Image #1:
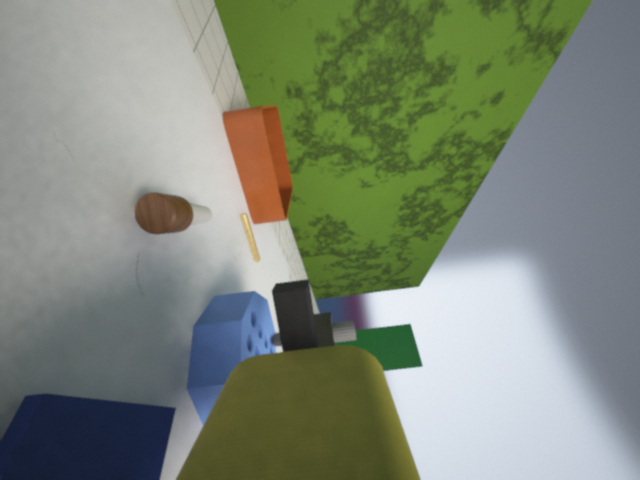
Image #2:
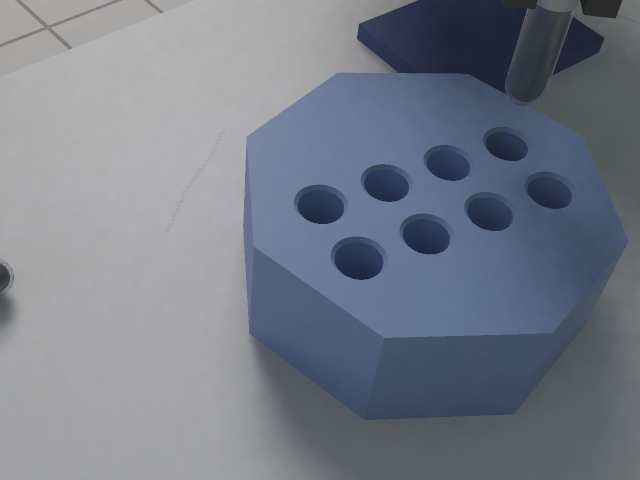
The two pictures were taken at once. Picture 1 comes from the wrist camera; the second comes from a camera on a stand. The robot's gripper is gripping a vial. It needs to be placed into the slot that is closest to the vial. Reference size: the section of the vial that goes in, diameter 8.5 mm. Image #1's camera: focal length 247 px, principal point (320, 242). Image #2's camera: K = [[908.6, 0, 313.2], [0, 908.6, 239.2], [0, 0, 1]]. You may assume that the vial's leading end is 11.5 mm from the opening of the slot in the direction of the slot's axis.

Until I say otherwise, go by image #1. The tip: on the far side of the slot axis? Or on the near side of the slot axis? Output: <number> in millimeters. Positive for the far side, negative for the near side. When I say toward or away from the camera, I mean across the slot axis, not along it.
-0.2
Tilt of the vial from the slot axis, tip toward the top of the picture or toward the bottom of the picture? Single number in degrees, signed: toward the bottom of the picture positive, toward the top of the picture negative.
0
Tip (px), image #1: (269, 340)
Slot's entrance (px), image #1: (250, 342)
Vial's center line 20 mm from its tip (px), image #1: (303, 336)
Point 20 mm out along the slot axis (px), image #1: (284, 338)
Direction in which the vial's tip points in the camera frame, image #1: [-0.99, 0.13, 0.03]
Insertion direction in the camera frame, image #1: [-0.99, 0.13, 0.03]
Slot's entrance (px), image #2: (507, 143)
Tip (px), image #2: (521, 101)
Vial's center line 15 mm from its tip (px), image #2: (540, 40)
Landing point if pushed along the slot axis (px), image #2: (507, 143)
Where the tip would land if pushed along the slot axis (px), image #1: (250, 342)
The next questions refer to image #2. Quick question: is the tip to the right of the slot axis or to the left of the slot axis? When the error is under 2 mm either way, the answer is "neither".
neither
